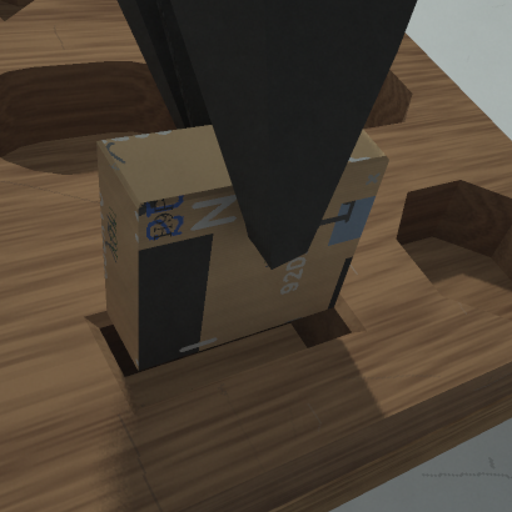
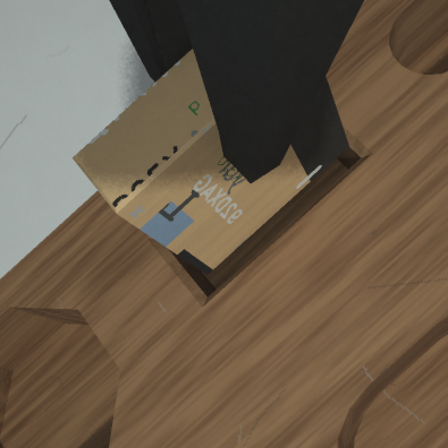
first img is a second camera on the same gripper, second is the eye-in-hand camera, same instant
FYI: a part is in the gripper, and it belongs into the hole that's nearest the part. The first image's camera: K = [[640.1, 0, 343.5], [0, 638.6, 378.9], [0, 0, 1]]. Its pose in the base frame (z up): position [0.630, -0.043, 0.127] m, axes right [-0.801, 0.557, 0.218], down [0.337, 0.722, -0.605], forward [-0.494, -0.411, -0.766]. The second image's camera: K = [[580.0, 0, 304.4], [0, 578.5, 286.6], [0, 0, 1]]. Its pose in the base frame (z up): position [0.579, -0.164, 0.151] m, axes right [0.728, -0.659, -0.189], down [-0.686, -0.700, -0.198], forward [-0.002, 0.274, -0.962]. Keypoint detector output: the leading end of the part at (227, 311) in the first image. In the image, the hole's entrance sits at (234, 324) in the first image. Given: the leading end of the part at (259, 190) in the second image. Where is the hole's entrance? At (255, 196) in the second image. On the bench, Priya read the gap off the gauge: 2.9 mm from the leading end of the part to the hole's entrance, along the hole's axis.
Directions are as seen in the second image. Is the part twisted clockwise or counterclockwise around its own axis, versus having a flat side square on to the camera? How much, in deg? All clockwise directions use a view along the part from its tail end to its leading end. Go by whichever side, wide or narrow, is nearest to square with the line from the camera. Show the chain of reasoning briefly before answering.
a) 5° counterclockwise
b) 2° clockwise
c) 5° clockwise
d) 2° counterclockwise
Across its leading end, its midline runs from (191, 252) to (327, 129)
Square to the camera, that would run from (187, 246) to (332, 134)
So it's rolled about 5° counterclockwise
Answer: a

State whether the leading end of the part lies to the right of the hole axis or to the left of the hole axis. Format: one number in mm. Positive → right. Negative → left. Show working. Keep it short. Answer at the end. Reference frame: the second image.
Leading end at (259, 190), hole at (255, 196)
Gap along the axis ≈ 2.9 mm
Pushed straight in, it lands at (263, 196)
Its miss has a component of 7.9 px right
Scale that way ≈ 4.55 px/mm
Offset = 7.9 / 4.55 = 1.7 mm
Answer: 1.7

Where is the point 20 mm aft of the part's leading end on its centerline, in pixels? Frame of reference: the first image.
(241, 229)

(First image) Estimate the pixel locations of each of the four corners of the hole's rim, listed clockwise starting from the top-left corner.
(98, 321), (308, 263), (354, 326), (140, 401)

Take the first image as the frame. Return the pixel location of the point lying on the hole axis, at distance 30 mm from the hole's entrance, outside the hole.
(258, 198)

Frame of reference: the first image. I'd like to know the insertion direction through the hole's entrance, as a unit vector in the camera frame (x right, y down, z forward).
[-0.26, 0.55, 0.79]

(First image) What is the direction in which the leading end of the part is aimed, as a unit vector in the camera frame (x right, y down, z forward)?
[-0.25, 0.56, 0.79]

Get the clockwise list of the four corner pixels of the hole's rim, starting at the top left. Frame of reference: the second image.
(157, 237), (305, 102), (359, 153), (203, 295)

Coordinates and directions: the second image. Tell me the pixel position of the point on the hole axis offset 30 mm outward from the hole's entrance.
(198, 124)

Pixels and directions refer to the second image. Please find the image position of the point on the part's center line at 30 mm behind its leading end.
(201, 114)

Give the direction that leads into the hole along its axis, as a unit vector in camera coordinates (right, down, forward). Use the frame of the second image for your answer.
[0.23, 0.25, 0.94]

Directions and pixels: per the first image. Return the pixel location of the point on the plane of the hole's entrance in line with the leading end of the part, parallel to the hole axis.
(225, 321)
